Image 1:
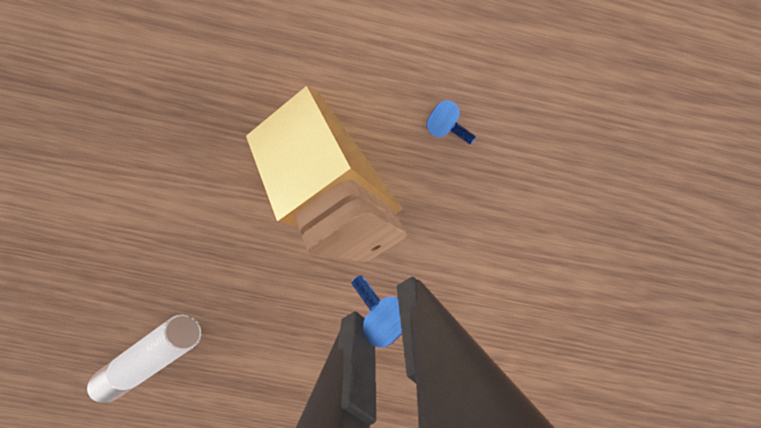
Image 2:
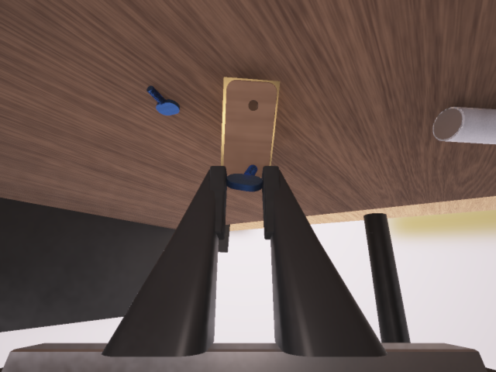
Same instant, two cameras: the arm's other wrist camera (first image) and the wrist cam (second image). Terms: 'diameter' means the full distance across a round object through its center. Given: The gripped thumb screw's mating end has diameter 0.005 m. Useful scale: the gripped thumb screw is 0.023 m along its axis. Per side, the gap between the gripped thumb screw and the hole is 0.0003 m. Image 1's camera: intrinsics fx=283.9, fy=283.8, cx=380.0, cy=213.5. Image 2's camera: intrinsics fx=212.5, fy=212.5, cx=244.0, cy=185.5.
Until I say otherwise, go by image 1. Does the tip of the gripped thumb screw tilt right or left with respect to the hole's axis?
Left
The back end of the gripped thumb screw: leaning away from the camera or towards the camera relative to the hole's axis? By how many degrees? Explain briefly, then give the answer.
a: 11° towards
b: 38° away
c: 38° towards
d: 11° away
If it were straight, the gripped thumb screw would be seen about 77° from end-on
It's seen about 66° from end-on
Its back end leans 77 - 66 = 11° towards the camera, so its tip points away from the camera
So: a
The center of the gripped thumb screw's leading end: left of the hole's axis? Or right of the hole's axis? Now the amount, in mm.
12.1 mm left
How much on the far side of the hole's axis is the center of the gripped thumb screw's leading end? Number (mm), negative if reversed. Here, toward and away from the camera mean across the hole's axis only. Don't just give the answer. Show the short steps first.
Tip at (357, 279), hole at (375, 248)
Gap along the axis ≈ 15.9 mm
Pushed straight in, it lands at (339, 240)
Its miss has a component of 22.4 px towards the camera
Scale that way ≈ 0.78 px/mm
Offset = 22.4 / 0.78 = 28.7 mm
So: -28.7
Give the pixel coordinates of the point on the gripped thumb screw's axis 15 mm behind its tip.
(382, 315)
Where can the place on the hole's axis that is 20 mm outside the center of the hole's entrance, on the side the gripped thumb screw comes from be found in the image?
(395, 287)
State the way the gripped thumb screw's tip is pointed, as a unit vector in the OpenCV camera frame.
[-0.58, -0.62, 0.52]
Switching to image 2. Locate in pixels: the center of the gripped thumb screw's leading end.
(253, 169)
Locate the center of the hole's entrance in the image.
(253, 105)
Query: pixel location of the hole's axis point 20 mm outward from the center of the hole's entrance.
(255, 103)
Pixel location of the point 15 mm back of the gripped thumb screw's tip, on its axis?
(245, 179)
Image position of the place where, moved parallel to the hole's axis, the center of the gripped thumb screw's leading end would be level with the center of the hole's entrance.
(251, 162)
